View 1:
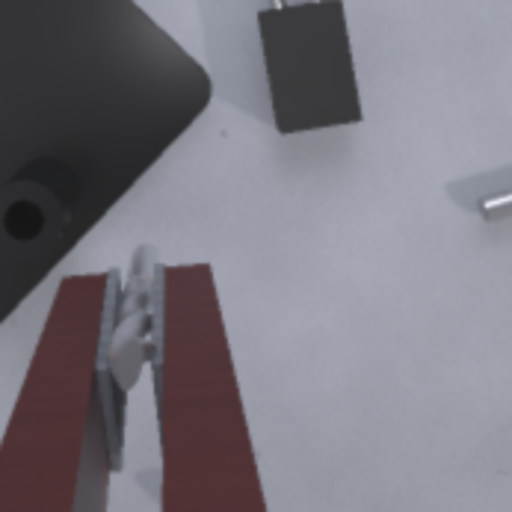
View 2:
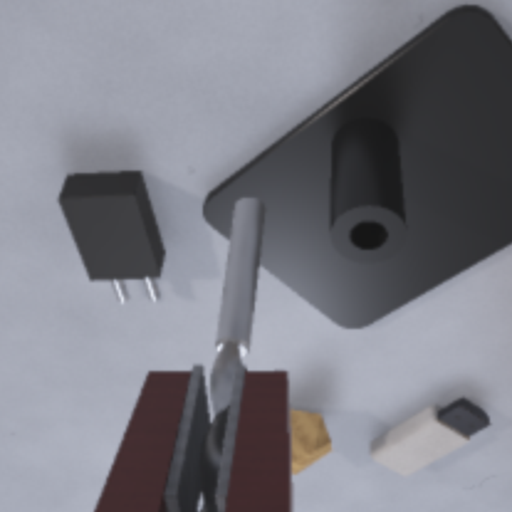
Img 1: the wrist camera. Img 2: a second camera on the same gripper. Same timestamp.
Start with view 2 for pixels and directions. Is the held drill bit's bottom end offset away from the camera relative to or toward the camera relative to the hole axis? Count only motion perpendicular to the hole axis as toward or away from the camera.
toward
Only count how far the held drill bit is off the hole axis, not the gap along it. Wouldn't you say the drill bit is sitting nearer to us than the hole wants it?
Yes
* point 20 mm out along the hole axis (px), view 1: (3, 246)
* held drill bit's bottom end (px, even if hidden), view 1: (146, 259)
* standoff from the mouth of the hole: 1.8 mm
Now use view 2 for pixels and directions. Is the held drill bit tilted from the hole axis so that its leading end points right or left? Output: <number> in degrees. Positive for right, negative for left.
+1.3
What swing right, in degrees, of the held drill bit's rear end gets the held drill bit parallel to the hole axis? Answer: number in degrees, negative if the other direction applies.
+1.3
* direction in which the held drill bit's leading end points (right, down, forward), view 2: [0.02, -0.79, 0.62]
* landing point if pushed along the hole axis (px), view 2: (251, 200)
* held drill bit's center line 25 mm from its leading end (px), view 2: (236, 313)
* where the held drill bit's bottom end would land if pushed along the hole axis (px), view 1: (146, 256)
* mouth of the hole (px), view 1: (23, 220)
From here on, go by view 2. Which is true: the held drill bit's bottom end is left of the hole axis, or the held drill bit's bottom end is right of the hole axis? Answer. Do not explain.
left
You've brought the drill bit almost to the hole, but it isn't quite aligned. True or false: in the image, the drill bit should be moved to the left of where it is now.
False
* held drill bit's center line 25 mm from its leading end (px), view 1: (142, 284)
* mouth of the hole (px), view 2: (368, 235)
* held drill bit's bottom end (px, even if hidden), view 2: (250, 206)
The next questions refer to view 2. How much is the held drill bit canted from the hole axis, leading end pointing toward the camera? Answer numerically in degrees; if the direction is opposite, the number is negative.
+5.1
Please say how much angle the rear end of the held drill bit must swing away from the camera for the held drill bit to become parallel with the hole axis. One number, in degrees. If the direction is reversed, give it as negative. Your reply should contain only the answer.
-5.1
